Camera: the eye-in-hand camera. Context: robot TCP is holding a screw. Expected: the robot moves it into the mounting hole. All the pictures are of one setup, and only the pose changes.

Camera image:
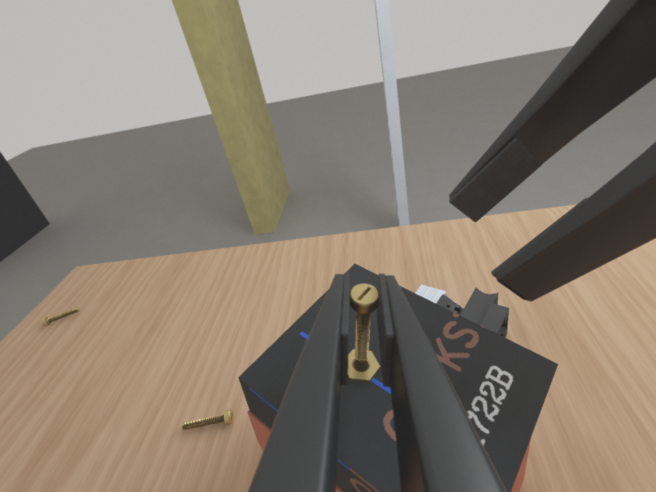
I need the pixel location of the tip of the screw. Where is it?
(361, 355)
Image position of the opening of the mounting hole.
(361, 364)
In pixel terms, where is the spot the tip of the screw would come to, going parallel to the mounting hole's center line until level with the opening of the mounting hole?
(361, 364)

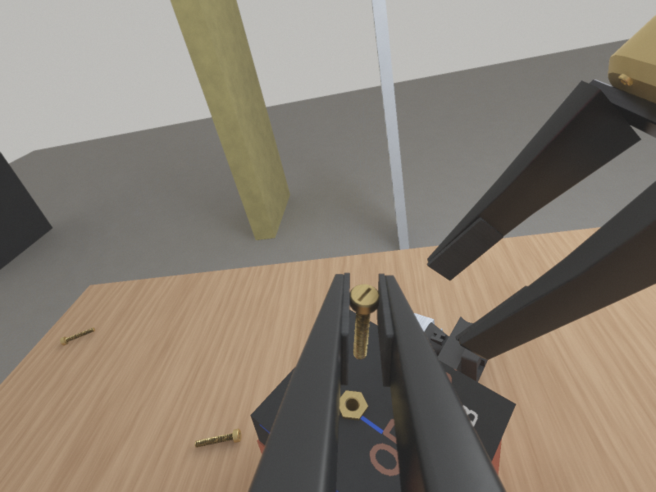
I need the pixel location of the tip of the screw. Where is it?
(359, 353)
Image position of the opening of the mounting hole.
(352, 404)
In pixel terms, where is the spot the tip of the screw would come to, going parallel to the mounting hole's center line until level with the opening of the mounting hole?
(357, 411)
